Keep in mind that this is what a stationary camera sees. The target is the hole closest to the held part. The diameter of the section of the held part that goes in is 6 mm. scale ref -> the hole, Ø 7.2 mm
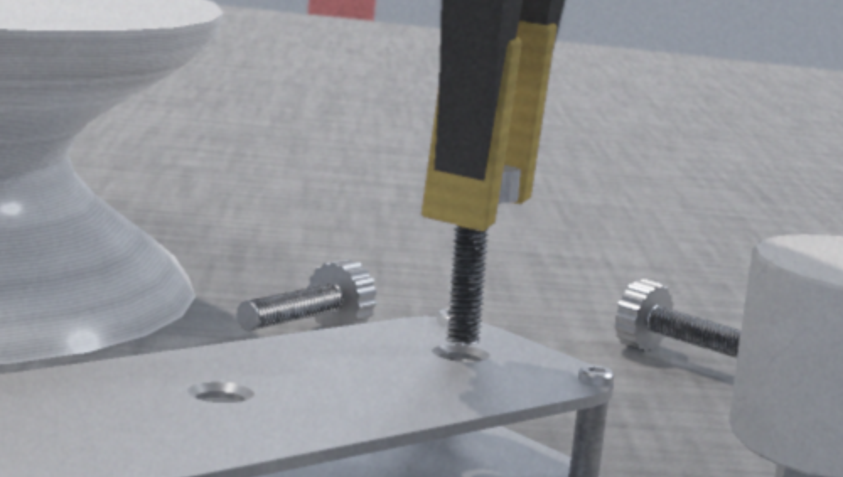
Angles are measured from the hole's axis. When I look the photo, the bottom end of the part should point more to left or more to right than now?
left
